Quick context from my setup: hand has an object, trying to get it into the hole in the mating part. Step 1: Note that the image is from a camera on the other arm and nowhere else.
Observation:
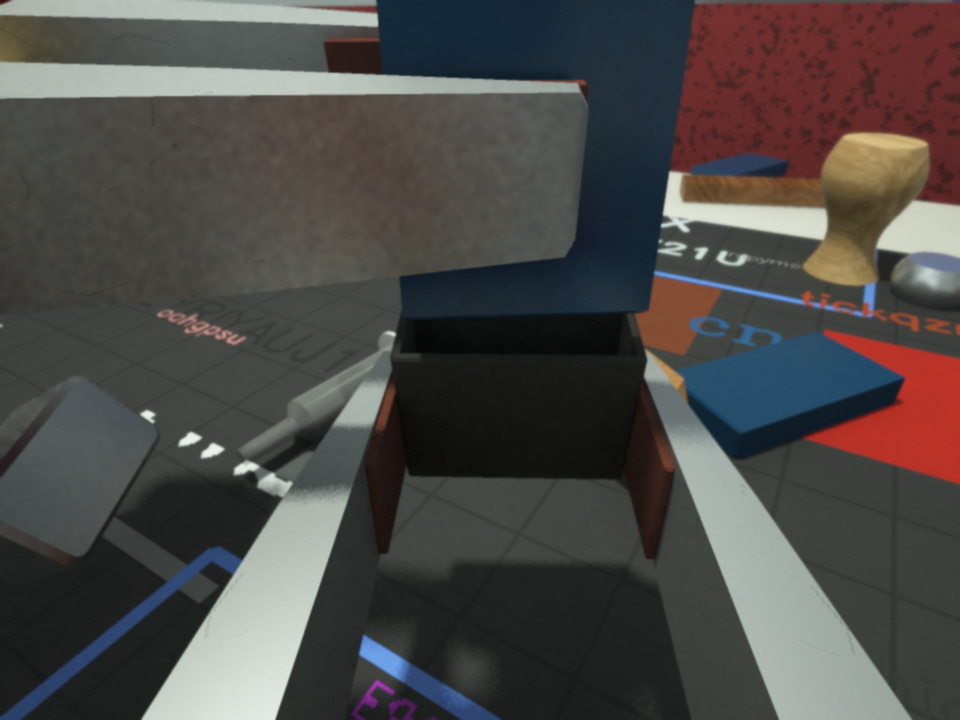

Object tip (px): (522, 303)
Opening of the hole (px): (517, 328)
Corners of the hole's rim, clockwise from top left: (410, 304), (624, 305), (637, 355), (399, 353)
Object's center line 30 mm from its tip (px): (529, 58)
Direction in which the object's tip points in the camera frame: [0.00, 0.86, 0.50]
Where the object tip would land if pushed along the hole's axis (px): (520, 353)
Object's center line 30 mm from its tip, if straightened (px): (530, 65)

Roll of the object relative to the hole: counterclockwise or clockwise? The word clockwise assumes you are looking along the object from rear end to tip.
Counterclockwise

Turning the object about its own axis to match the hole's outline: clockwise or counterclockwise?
Clockwise

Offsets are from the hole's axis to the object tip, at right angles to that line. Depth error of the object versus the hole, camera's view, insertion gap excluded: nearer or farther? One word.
nearer

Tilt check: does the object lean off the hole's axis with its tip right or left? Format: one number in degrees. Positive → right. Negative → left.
0

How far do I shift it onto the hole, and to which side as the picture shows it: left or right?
0.6 mm to the left

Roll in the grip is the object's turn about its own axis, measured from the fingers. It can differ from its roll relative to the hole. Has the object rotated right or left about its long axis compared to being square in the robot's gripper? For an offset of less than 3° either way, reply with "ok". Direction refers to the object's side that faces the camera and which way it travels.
Right

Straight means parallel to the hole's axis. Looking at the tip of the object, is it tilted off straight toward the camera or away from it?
Toward

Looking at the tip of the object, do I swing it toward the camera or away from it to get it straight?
Away
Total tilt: 10°
